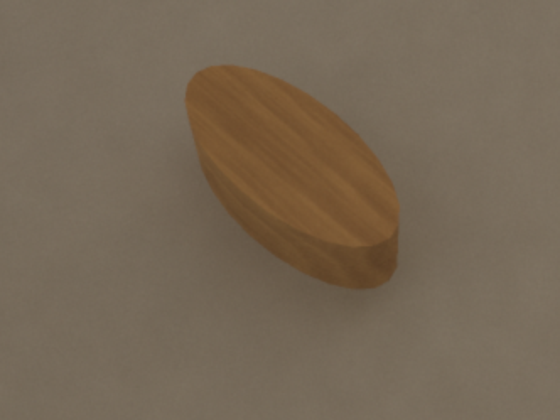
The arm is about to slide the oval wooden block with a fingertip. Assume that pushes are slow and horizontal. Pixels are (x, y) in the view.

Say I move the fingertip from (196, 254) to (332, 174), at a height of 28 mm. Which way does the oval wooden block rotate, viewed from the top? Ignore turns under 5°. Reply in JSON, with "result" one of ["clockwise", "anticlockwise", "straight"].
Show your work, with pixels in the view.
In the view, it goes mostly right.
The center of mass is at (291, 175). Projected to the push's height, it's at (290, 161).
The push's line passes below the center of mass.
Pushing right, below the center of mass, turns it counterclockwise.
Answer: {"result": "anticlockwise"}
